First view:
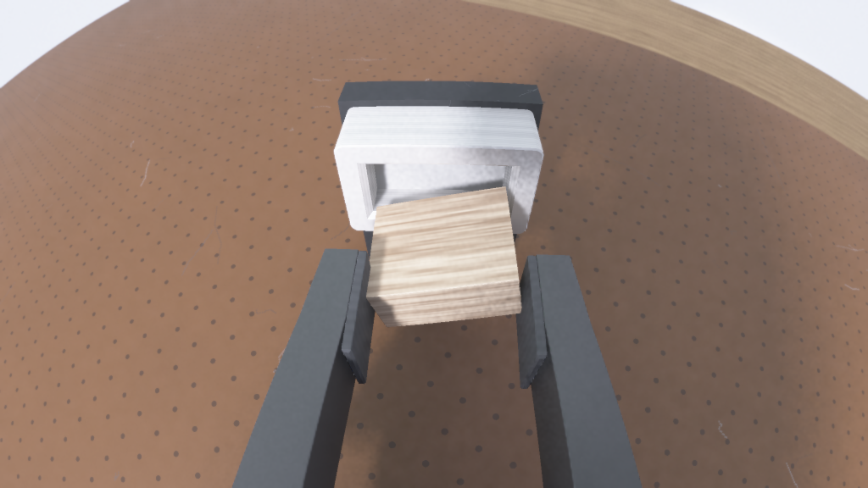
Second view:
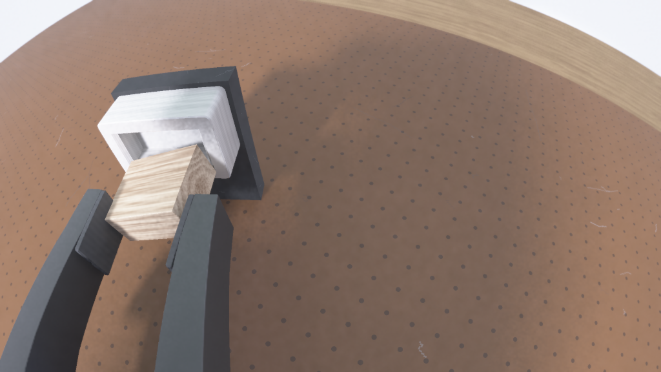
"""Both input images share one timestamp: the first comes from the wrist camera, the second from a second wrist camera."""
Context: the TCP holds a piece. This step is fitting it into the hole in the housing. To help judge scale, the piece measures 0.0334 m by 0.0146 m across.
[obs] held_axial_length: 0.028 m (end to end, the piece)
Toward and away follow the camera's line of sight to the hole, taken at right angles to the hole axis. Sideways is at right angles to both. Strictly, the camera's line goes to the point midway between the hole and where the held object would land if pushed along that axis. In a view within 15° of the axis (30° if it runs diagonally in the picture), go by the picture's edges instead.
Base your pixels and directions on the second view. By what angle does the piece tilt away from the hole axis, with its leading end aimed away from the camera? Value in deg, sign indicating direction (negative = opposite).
0.9

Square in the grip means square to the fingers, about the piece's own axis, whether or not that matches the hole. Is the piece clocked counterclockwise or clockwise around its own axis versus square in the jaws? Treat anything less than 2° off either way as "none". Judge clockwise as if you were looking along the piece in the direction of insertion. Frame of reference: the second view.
Counterclockwise

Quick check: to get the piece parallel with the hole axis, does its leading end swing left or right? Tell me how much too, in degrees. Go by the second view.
1.0° right

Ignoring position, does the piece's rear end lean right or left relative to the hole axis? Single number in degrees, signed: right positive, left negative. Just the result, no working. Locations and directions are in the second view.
1.0

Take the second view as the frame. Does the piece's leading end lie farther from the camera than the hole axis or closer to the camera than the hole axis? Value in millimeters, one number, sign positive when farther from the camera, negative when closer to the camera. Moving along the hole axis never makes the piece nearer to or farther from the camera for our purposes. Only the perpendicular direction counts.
4.3

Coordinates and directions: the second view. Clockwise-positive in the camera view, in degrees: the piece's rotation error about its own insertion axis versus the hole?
-12.8°

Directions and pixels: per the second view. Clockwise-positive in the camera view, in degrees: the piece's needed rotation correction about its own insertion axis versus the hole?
12.8°
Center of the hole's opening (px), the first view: [438, 193]
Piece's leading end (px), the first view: [445, 215]
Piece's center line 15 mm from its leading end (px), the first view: [446, 260]
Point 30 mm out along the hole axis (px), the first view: [434, 296]
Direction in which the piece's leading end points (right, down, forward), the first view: [0.01, -0.78, 0.62]
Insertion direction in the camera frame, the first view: [0.03, -0.78, 0.62]
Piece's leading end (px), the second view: [171, 165]
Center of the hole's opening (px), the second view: [161, 151]
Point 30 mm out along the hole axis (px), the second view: [129, 220]
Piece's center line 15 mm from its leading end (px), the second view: [159, 197]
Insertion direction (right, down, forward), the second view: [0.03, -0.78, 0.62]
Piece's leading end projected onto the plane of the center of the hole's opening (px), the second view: [172, 164]
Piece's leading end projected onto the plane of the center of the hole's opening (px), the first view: [445, 213]
